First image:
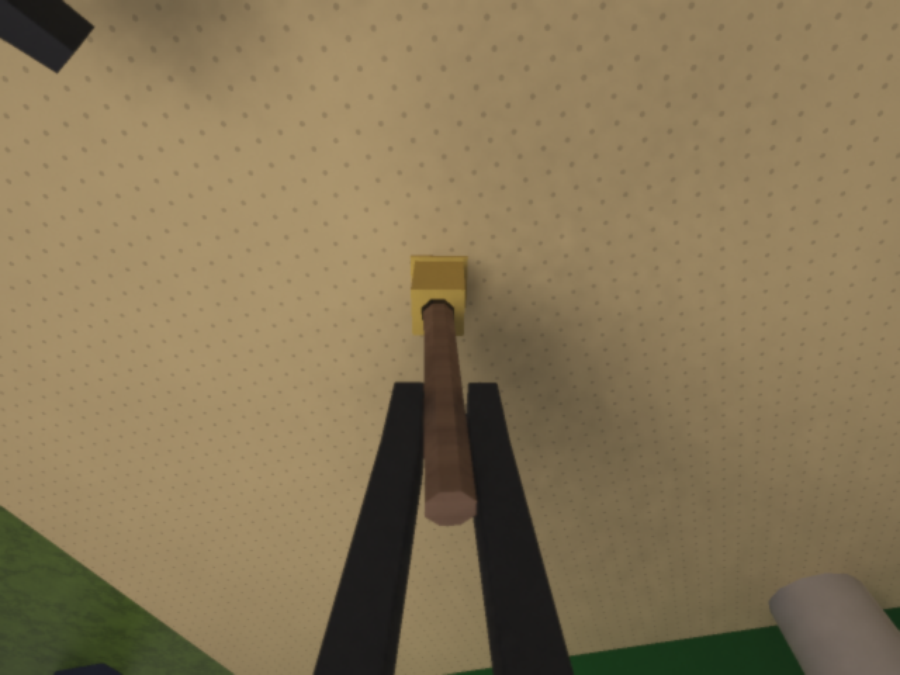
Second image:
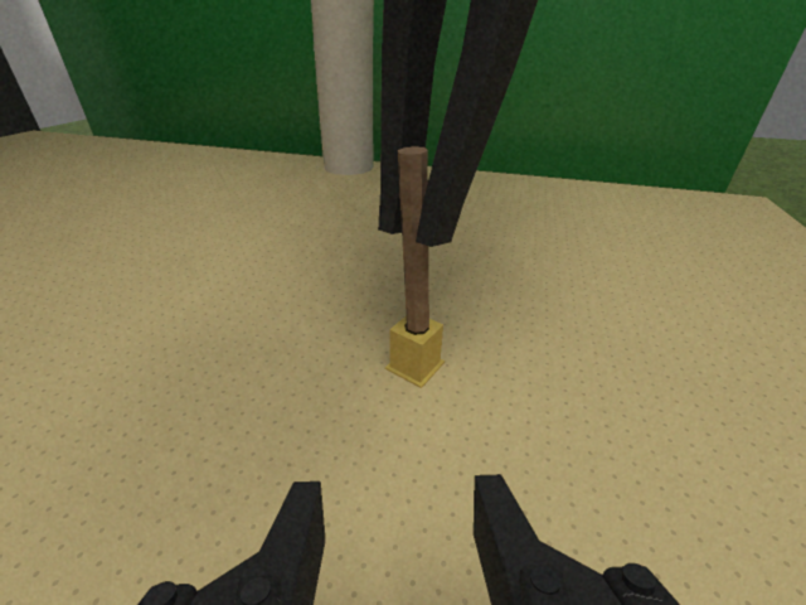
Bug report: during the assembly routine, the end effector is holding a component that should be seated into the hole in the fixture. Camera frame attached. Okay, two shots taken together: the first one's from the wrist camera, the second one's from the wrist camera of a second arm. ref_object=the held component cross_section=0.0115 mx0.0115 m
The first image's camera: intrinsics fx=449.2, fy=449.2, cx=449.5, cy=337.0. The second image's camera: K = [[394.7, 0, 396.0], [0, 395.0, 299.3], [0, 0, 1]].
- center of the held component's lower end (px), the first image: [438, 316]
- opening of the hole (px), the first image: [437, 313]
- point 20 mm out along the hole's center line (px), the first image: [436, 341]
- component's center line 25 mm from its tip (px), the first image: [440, 351]
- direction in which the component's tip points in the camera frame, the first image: [-0.05, -0.52, 0.85]
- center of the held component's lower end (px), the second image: [417, 325]
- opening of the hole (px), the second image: [416, 327]
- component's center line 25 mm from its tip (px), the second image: [416, 285]
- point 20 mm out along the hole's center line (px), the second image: [418, 296]
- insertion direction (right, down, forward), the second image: [0.00, 0.82, 0.57]
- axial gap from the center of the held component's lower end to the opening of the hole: 0.5 mm
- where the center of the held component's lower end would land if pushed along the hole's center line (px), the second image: [417, 325]
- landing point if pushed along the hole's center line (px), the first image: [438, 316]
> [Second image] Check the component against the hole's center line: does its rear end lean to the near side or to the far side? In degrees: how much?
0.1 degrees to the far side
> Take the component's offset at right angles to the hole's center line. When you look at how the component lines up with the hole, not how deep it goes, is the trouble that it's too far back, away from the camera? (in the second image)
Yes
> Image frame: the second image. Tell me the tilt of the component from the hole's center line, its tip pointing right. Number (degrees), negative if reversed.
3.4
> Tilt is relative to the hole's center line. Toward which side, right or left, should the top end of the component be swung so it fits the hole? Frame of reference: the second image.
right
